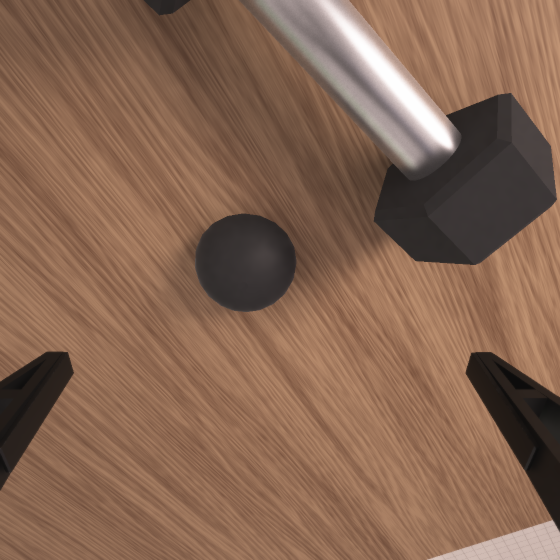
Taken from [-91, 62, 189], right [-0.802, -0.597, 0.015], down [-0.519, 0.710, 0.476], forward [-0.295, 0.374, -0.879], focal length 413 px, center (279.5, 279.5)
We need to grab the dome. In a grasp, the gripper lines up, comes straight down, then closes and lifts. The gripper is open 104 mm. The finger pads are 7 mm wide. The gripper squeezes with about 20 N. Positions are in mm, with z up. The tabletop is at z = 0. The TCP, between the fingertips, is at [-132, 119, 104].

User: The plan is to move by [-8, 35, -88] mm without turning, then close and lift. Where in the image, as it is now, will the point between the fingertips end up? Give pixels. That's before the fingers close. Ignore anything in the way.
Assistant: [243, 298]

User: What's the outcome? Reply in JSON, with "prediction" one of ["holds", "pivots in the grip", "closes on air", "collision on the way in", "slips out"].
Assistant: {"prediction": "slips out"}
